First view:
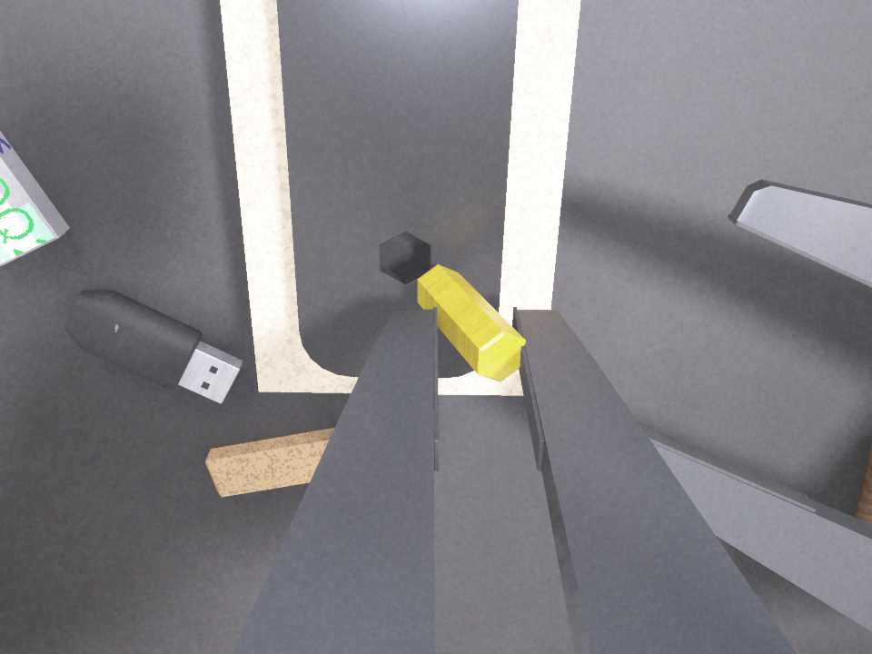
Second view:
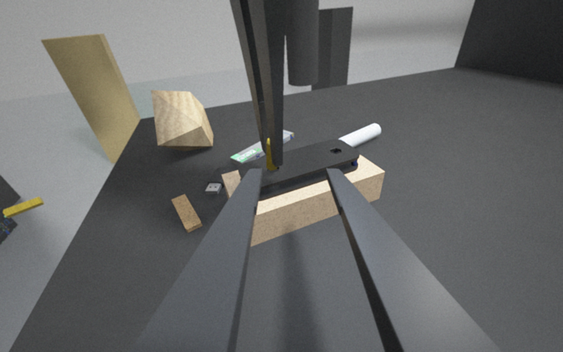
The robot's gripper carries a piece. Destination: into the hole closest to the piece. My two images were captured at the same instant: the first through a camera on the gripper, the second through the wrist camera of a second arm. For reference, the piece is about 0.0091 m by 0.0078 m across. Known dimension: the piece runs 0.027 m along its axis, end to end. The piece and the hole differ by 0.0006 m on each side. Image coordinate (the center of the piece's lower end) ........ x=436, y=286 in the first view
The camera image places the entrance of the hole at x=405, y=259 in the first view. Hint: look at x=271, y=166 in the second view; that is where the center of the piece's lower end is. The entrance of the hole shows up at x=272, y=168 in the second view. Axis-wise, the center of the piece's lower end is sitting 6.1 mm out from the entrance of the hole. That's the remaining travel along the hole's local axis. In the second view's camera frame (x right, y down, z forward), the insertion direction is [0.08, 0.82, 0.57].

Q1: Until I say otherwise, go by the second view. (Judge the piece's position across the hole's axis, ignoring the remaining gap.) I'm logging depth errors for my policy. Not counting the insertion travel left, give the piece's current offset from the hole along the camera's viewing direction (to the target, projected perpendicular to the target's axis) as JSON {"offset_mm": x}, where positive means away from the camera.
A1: {"offset_mm": -6.3}

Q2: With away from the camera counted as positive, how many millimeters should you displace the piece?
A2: 6.3 mm

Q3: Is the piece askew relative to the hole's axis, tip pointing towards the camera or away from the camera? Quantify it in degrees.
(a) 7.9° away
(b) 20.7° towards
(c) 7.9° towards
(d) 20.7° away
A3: d

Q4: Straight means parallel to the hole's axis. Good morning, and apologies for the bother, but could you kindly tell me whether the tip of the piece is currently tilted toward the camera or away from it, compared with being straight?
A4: Away

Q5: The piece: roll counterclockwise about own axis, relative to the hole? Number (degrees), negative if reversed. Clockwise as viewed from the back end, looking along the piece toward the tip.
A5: 1.0

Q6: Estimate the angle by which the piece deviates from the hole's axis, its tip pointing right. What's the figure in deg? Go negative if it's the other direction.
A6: -5.8

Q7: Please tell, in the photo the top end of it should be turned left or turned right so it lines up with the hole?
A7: left
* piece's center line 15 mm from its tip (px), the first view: x=470, y=323
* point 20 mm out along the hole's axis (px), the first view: x=402, y=307
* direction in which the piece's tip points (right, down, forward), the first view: [-0.37, -0.45, 0.81]
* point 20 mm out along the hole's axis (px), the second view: x=270, y=146
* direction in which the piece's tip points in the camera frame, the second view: [-0.06, 0.57, 0.82]
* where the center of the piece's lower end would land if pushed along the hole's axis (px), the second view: x=272, y=173
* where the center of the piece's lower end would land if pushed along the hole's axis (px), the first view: x=436, y=272

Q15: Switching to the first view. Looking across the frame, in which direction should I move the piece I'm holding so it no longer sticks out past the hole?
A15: To the left.

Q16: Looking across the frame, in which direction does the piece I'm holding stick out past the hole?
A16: To the right.
